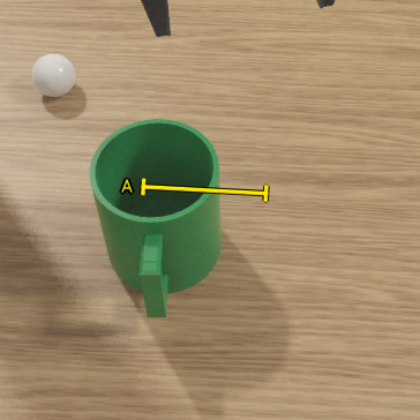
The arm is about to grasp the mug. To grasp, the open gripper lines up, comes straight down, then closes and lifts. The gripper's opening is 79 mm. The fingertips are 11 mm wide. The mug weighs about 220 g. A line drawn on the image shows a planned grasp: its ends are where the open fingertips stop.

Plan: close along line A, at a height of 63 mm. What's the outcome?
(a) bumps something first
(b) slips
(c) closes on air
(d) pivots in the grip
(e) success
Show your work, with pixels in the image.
Open fingertips: (143, 186) and (266, 193)
Way in: clear.
The fingers overlap it by 25 mm from their tips.
Width at the pads: 3 mm
Once gripped, the pads press on it head-on.
Weight: about 220 g
Center of mass: (160, 221), 39 mm horizontally from the middle of where it's gripped
The pads can hold that.
Answer: e
